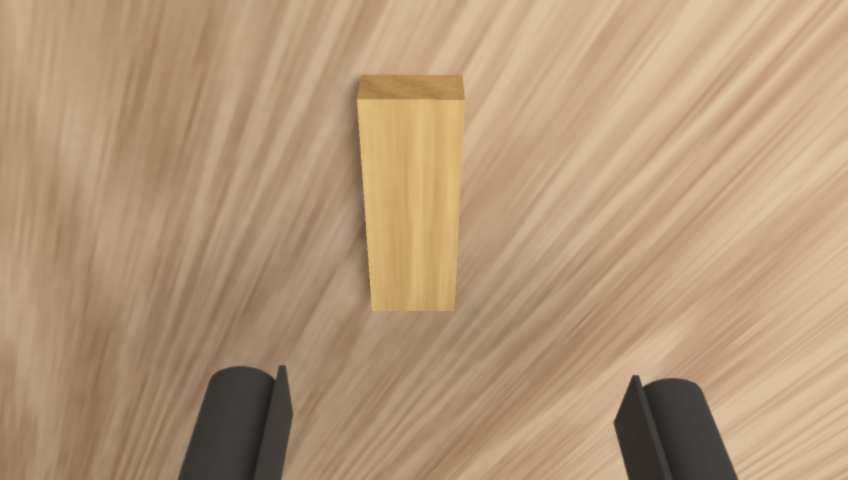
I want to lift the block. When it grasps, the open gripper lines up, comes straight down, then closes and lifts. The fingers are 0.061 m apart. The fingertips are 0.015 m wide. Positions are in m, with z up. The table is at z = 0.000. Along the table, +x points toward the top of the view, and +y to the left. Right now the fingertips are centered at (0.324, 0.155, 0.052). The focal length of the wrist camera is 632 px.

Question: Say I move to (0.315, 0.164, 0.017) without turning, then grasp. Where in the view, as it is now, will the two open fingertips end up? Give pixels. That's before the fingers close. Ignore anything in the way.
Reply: (283, 290) and (542, 298)

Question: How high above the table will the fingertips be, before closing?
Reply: 0.017 m

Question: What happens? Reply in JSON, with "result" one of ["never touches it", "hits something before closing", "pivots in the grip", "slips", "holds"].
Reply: {"result": "never touches it"}

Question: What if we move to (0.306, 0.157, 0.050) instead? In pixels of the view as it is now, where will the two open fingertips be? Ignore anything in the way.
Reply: (294, 435) and (592, 442)

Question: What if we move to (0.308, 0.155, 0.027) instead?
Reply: (317, 341) and (582, 348)

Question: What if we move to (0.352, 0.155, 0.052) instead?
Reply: (263, 278) and (656, 290)

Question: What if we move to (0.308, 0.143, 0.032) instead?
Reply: (368, 362) and (640, 370)

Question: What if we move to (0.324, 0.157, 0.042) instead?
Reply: (287, 346) and (599, 355)
